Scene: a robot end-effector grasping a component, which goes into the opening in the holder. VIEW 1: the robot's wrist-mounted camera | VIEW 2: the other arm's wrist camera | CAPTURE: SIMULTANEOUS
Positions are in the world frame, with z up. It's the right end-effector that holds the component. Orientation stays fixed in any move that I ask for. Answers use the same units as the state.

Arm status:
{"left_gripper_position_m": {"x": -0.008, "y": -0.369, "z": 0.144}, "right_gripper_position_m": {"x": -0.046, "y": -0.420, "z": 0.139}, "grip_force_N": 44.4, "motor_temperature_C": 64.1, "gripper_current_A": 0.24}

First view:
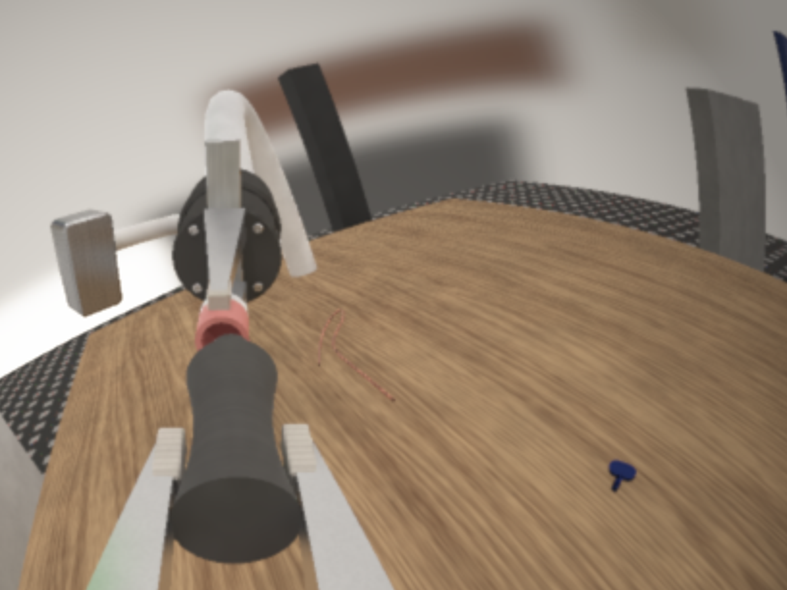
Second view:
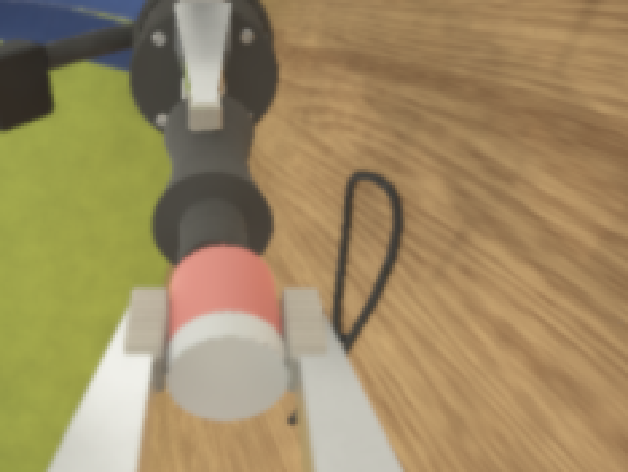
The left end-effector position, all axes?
{"x": -0.008, "y": -0.369, "z": 0.144}
